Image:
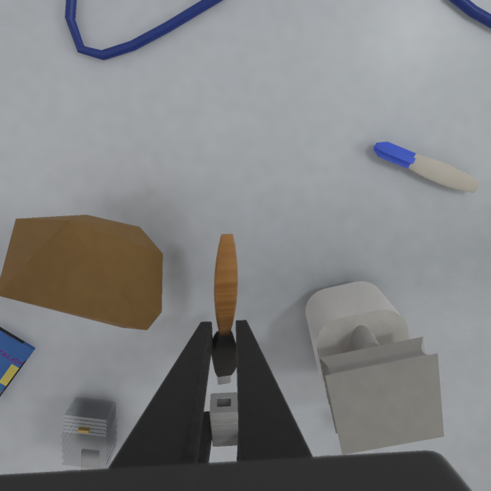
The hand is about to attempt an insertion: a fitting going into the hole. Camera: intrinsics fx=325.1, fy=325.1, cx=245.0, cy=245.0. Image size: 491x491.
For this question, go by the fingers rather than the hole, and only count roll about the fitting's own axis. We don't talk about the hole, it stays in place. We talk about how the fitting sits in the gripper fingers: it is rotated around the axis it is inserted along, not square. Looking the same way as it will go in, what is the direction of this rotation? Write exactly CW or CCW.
CCW
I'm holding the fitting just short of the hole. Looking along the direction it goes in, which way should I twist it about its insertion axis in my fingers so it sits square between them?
Clockwise
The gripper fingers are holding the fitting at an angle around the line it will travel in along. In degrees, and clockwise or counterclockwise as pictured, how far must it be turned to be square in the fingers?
11 degrees, clockwise
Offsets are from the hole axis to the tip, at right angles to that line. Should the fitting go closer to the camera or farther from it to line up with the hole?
Closer
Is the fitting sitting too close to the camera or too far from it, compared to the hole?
Too far
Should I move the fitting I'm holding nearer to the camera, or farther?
I should move it nearer.
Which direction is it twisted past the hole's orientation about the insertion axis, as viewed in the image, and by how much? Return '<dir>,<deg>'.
counterclockwise,11
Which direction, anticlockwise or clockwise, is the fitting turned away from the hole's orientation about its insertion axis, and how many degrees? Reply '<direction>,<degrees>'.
anticlockwise,11
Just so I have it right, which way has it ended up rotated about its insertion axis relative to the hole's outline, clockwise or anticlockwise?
Anticlockwise
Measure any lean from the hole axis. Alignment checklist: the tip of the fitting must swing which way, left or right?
right
